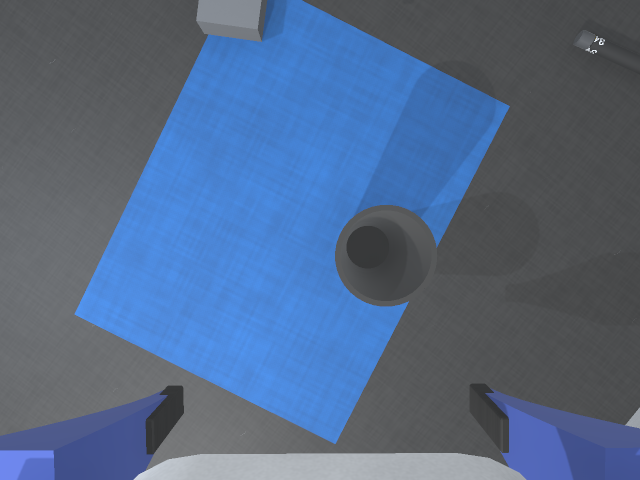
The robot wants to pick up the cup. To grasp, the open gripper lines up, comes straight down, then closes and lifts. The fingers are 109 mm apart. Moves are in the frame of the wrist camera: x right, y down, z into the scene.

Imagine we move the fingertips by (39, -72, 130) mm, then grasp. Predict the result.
It's held firmly, and lifts cleanly.

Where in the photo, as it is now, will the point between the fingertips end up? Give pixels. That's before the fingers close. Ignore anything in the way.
(376, 225)

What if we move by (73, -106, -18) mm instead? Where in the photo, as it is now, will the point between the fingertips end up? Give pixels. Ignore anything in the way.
(546, 103)
